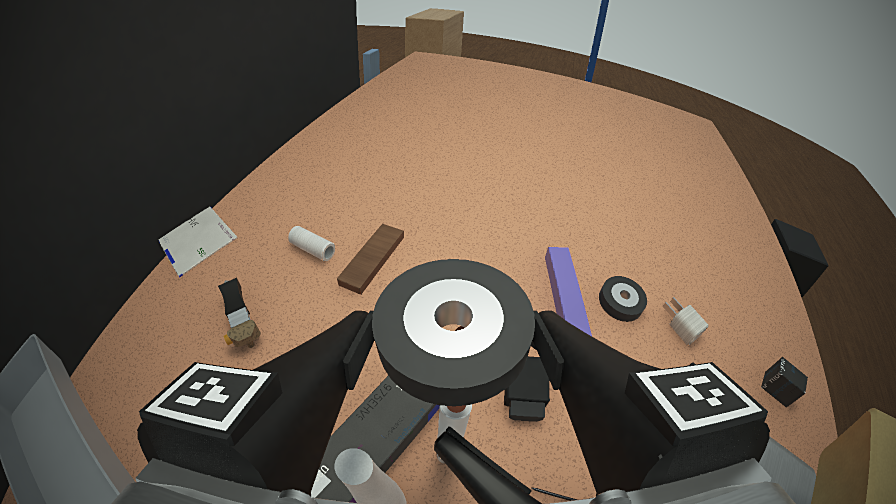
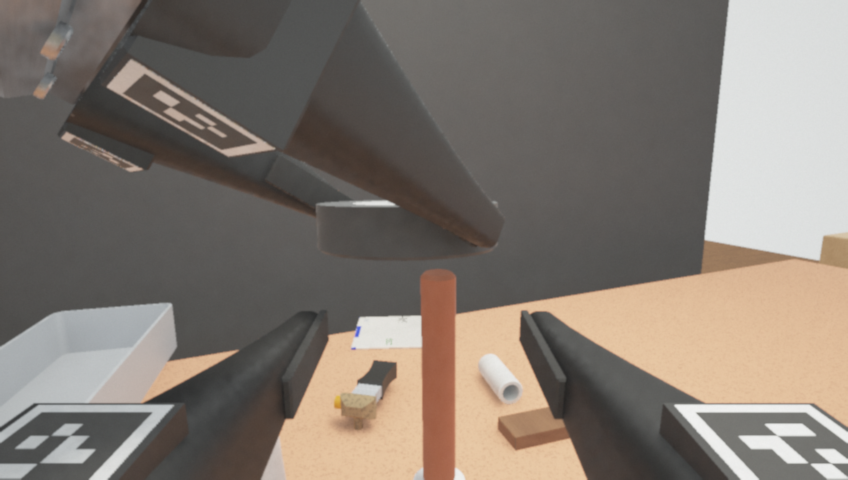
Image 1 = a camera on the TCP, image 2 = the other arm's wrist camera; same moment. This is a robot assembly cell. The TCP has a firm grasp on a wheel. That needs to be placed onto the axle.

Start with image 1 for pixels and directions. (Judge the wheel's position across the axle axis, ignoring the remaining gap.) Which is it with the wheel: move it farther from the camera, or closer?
Move it farther from the camera, 6 mm.

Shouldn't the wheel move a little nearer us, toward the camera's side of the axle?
No

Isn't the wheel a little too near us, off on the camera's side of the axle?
Yes

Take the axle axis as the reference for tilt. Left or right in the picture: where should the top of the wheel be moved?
Right

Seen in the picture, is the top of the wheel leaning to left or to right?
left

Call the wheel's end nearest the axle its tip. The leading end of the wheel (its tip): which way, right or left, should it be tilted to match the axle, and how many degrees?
Left, 3.4°

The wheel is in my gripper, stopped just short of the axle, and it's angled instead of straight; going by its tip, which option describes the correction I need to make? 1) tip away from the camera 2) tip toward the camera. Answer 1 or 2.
1

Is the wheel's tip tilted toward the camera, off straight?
Yes.

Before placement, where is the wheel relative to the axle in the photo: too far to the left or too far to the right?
It's too far to the left.

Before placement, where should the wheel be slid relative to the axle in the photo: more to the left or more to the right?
It should be slid more to the right.

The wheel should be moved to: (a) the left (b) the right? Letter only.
b
